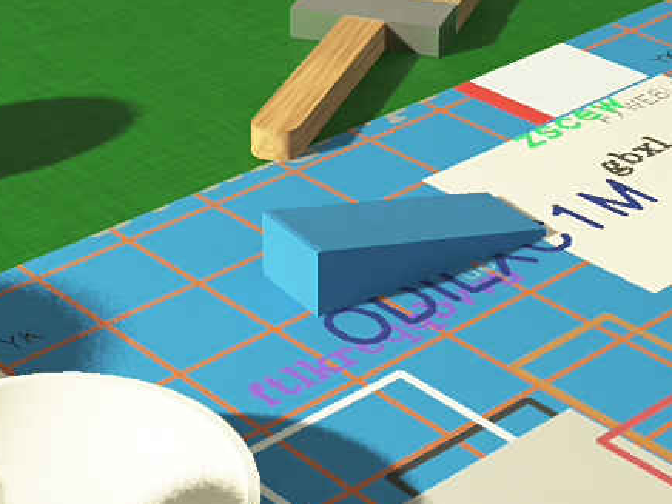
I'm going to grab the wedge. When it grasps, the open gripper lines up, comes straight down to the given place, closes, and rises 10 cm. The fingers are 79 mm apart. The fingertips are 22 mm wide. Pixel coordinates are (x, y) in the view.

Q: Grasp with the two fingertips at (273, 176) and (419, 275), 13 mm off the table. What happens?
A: It's held firmly, and lifts cleanly.
